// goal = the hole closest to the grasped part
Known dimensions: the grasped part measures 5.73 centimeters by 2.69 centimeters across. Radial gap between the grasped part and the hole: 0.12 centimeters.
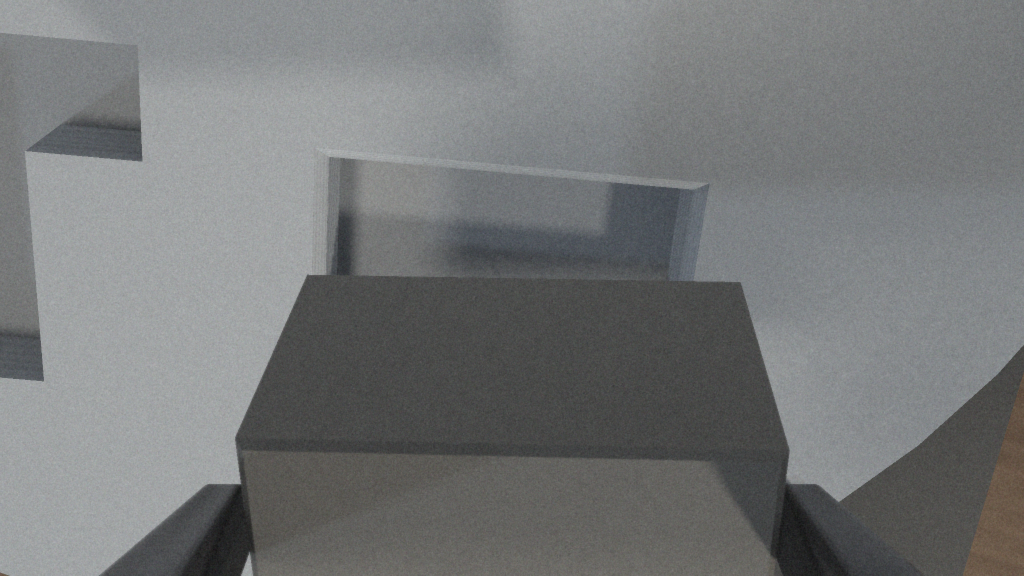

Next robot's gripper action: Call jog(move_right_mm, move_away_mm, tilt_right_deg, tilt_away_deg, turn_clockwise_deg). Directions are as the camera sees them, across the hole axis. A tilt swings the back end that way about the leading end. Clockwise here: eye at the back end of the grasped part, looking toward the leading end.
jog(-3.5, 0.1, 1, -3, 5)
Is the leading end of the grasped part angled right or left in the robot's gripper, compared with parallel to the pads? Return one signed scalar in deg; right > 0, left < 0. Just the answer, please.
2.4
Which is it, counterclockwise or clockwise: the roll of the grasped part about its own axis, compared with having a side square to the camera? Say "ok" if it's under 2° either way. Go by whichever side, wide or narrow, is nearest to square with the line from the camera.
Counterclockwise
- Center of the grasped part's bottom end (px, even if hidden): (522, 362)
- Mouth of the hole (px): (503, 260)
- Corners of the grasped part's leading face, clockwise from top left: (315, 277), (732, 284), (717, 442), (329, 433)
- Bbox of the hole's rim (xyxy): [322, 160, 695, 354]
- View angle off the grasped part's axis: 30.7°
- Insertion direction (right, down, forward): [0.02, -0.40, 0.91]
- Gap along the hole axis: 36.4 mm
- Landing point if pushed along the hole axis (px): (524, 261)
